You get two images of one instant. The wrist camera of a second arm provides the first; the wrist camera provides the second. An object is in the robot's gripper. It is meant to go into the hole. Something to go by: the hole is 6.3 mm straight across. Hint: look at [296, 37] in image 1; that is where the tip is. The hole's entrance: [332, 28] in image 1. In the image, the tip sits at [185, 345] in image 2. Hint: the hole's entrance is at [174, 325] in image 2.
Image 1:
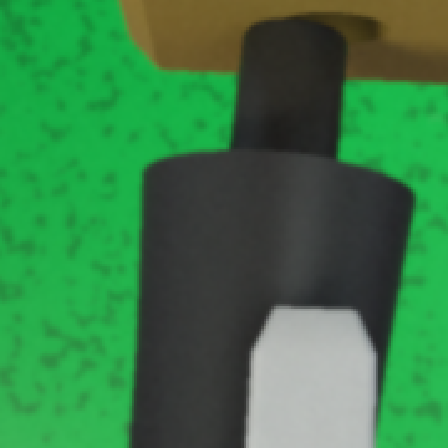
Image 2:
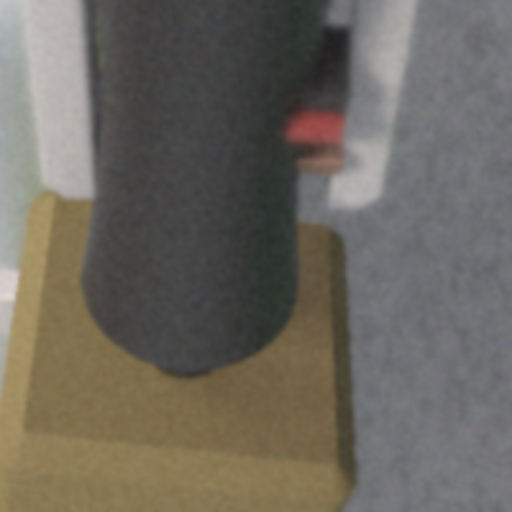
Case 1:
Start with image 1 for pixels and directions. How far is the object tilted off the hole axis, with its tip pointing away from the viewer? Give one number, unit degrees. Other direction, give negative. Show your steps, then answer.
If it were straight, the object would be seen about 75° from end-on
It's seen about 69° from end-on
Its rear end leans 75 - 69 = 6° toward the viewer, so its tip points away from the viewer
Final answer: 6
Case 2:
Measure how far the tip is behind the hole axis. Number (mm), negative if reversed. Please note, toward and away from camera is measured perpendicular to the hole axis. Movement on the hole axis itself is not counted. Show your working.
Image 1: tip at [296, 37], hole at [332, 28]
Image 2: tip at [185, 345], hole at [174, 325]
Let g be the gap along the axis, d the offset away from image 1's camera, and s the offset to the right in image 1
s ≈ -1.9 mm
In image 1 it looks 0.6 mm out along the axis: 0.96 g + 0.27 d = 0.6
In image 2 it looks 1.0 mm across the axis (right is positive): 0.98 d - 0.19 s = 1.0
Solving: g = 0.4 mm, d = 0.7 mm
Final answer: 0.7
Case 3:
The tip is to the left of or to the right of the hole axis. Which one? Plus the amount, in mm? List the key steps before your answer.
Tip at [296, 37], hole at [332, 28]
Gap along the axis ≈ 0.4 mm
Pushed straight in, it lands at [296, 30]
Its miss has a component of 35.5 px to the left
Scale that way ≈ 18.23 px/mm
Offset = 35.5 / 18.23 = 1.9 mm
Final answer: 1.9 mm left
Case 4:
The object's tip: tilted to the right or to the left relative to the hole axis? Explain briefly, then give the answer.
Tip at [296, 37]
10 mm back along its center line: [277, 217]
If it were straight, that would be at [286, 222]
The difference has a component of 9.8 px to the left
At about 19.28 px/mm, that's 9.8 / 19.28 = 0.5 mm
Its rear end leans asin(0.5 / 10) = 3° that way, so its tip points to the right
Final answer: Right
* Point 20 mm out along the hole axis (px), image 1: [316, 418]
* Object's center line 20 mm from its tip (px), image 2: [199, 165]
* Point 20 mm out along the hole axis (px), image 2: [220, 134]
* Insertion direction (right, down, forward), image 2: [-0.17, 0.63, 0.76]
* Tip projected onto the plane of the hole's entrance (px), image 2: [184, 348]
